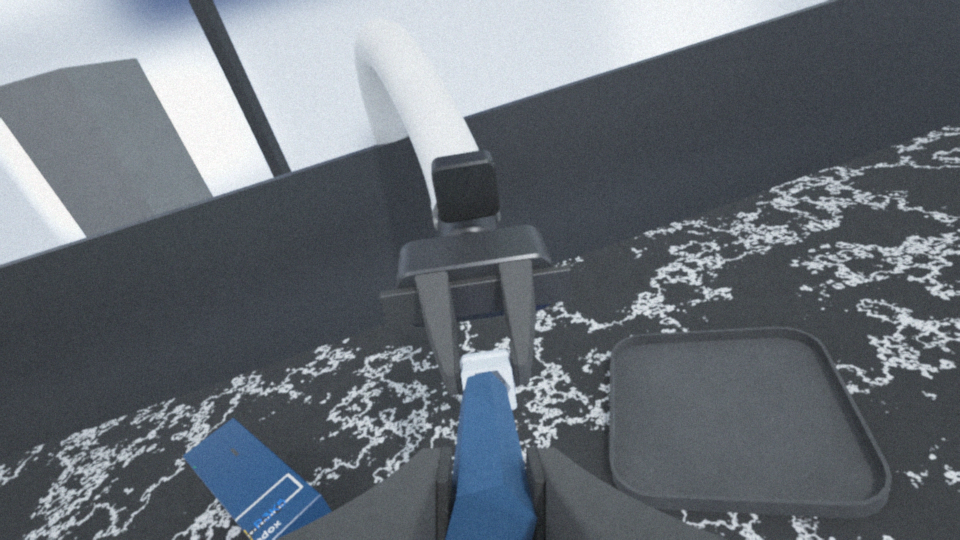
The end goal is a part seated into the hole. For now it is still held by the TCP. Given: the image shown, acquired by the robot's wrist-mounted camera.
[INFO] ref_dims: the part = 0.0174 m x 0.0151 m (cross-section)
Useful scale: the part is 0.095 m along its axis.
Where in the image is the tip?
(483,393)
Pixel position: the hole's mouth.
(489,390)
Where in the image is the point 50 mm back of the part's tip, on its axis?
(486,440)
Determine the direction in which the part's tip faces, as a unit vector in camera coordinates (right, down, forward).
[-0.01, -0.01, 1.00]
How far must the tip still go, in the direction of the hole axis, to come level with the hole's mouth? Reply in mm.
Unclear when looking along the axis: about 10 to 32 mm. A side view would help.
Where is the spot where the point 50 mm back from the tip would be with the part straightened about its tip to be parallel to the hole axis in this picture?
(486,440)
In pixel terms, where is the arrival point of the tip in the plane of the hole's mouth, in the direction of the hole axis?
(483,380)
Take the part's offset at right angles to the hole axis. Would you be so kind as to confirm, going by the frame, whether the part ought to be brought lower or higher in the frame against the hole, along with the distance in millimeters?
Lower, 4.3 mm
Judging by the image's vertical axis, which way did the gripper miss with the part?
Up
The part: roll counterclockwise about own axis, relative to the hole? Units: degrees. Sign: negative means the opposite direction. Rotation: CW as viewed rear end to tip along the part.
7
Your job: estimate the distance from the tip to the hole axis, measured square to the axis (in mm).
5.0 mm
